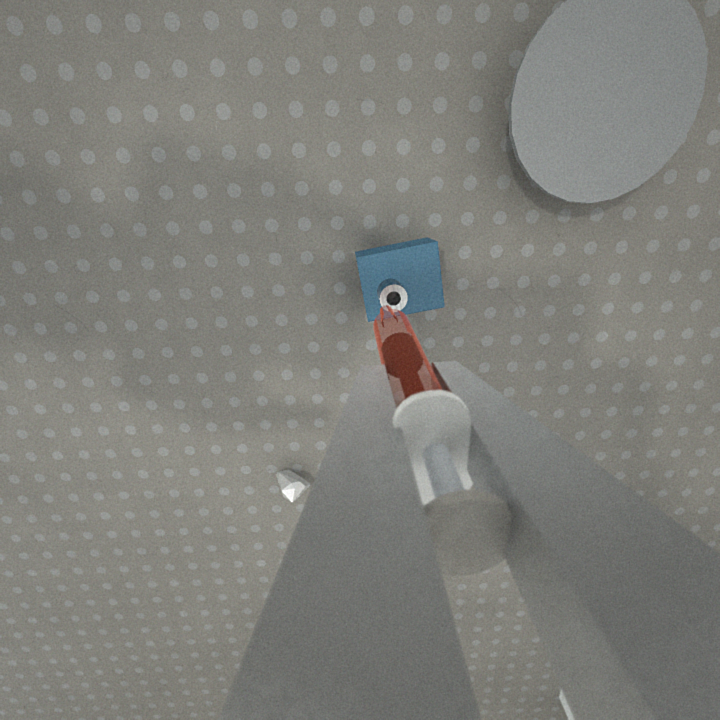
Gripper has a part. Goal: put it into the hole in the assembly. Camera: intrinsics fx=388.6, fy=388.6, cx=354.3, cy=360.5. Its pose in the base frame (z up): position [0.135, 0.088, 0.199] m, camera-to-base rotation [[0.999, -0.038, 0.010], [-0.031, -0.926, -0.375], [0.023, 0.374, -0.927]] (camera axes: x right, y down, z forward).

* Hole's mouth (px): (393, 298)
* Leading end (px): (385, 311)
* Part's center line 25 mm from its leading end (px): (396, 341)
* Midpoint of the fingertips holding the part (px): (407, 374)
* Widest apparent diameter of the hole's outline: 15 px
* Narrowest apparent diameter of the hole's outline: 14 px
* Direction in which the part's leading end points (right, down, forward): [-0.03, -0.42, 0.91]

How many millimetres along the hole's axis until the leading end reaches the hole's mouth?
Unclear when looking along the axis: about 7 to 22 mm. A look from the side would help.
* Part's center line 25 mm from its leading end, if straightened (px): (395, 336)
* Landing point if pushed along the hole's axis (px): (381, 298)

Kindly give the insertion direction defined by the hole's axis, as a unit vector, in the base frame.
[0.00, 0.00, -1.00]

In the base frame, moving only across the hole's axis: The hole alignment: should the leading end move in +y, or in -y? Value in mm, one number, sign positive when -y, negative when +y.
0

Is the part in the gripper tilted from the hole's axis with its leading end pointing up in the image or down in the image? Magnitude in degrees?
3 deg up

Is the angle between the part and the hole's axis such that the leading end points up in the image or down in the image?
Up

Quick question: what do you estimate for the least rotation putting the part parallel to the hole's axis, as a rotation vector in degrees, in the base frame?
[-3, 0, 0]

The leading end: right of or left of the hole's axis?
Left

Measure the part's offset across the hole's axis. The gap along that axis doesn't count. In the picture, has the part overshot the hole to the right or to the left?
It has overshot to the left.
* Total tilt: 3 deg
